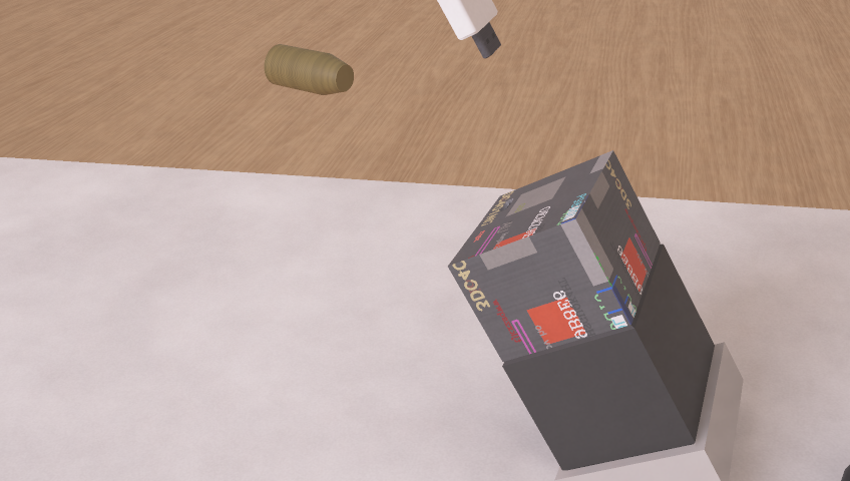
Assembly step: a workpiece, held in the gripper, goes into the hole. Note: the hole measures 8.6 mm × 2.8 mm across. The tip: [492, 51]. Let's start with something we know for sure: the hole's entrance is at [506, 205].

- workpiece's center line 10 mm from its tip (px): [473, 15]
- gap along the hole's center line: 44.6 mm
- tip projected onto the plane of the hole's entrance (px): [574, 206]
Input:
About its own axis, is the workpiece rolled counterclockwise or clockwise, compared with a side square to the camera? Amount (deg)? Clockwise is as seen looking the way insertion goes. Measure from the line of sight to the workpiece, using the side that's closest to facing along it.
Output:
clockwise, 31°
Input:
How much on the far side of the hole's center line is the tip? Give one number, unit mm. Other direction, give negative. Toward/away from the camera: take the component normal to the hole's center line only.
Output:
-34.4
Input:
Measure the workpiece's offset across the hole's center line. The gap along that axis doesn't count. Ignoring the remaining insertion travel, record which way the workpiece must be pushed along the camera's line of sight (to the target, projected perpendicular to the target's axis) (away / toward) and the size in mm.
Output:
Away, 34.4 mm
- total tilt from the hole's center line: 5°
